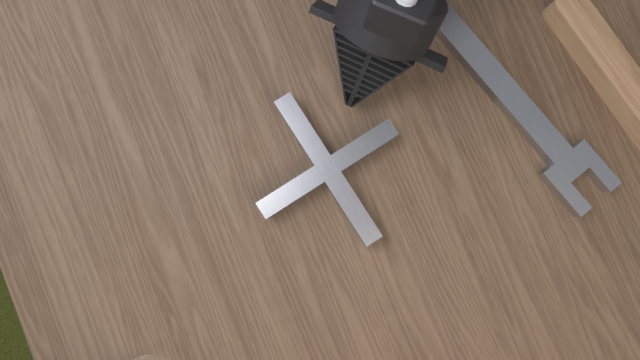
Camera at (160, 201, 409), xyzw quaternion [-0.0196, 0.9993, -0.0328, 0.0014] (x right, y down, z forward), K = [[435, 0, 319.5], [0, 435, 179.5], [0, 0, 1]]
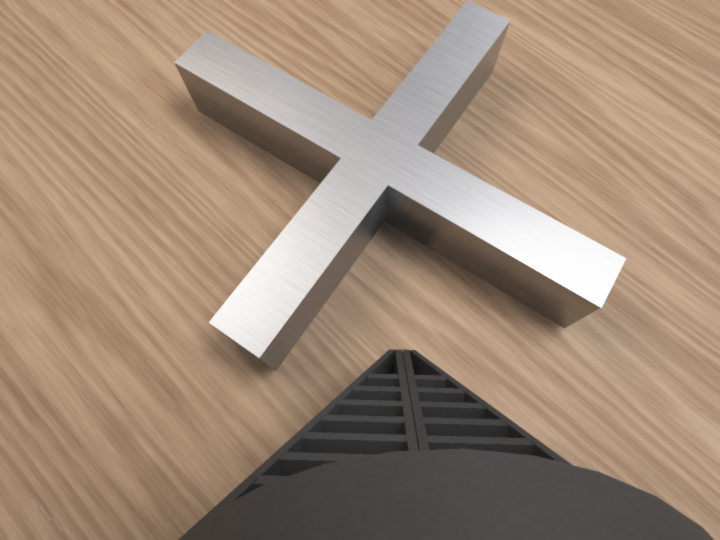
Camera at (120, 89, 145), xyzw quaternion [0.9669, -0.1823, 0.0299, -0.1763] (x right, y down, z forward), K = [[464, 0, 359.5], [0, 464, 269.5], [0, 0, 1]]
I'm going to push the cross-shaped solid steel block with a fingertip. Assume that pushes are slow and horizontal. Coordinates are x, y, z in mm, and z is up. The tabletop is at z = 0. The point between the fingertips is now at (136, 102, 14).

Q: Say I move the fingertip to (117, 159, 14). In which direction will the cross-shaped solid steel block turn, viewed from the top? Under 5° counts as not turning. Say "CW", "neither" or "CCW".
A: CW

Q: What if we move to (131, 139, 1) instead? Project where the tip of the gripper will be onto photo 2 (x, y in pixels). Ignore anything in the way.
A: (337, 279)

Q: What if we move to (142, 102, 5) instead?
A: (417, 372)
